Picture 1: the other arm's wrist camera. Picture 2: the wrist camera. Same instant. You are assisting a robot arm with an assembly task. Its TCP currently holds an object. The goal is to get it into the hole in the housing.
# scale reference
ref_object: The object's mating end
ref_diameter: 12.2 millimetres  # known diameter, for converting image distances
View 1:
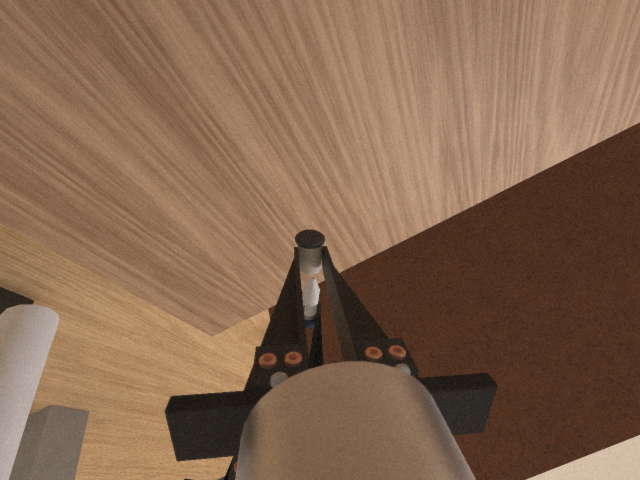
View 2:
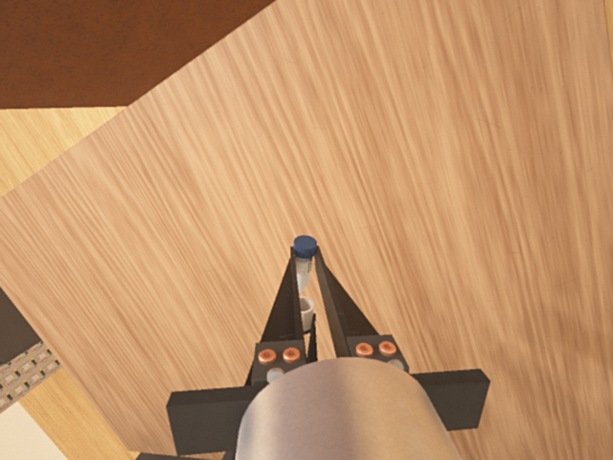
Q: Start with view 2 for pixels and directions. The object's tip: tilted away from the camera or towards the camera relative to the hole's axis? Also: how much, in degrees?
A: 1° towards

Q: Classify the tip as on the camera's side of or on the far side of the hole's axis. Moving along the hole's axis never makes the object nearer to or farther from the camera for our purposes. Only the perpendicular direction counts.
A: Far side

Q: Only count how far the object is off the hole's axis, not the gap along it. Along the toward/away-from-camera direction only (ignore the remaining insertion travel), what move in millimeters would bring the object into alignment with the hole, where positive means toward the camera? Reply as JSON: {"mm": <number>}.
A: {"mm": 2}

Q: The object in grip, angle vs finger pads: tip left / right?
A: Left

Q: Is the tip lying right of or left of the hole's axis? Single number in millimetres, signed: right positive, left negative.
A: -3

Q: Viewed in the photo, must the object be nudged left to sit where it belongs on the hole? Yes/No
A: No

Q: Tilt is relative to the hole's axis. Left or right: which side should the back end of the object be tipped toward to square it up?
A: Left

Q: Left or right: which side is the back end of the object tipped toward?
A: Right
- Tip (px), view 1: (313,278)
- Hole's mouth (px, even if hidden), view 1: (309,267)
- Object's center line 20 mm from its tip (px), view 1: (310,298)
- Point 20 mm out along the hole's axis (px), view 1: (309,288)
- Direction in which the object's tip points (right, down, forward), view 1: [0.12, -0.81, -0.58]
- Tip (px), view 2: (299,291)
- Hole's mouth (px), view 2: (303,304)
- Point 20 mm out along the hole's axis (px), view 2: (303,285)
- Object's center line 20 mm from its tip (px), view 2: (302,271)
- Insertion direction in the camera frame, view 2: [-0.02, 0.81, 0.58]
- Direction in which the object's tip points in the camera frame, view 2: [-0.10, 0.82, 0.57]
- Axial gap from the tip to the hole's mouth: 12 mm
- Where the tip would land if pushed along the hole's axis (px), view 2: (299,302)
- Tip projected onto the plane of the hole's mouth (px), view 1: (313,265)
